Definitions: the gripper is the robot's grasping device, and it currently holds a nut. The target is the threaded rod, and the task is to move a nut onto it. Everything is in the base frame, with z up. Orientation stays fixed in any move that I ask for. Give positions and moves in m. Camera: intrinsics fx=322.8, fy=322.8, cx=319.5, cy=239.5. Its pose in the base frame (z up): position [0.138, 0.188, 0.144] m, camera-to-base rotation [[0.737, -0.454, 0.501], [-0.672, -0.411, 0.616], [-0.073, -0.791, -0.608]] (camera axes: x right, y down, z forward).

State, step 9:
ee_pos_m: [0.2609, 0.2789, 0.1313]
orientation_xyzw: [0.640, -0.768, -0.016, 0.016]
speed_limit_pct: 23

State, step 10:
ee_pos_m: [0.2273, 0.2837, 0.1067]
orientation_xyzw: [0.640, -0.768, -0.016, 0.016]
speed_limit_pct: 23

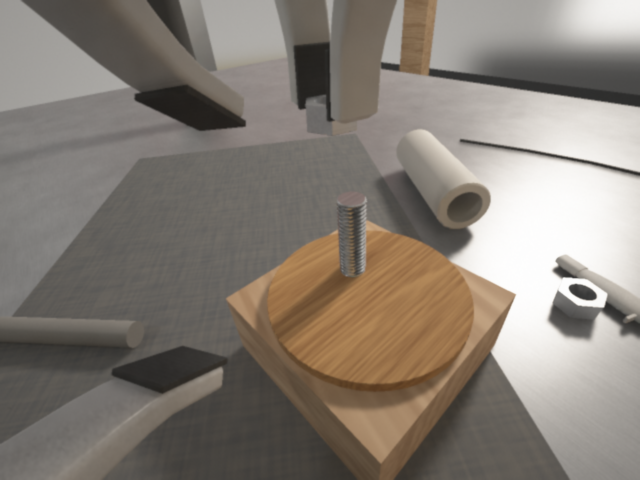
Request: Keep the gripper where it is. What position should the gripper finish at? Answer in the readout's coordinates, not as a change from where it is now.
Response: [0.2273, 0.2837, 0.1067]
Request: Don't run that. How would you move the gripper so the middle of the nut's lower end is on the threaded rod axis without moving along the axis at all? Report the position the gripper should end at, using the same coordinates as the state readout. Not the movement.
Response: [0.2182, 0.2646, 0.1067]
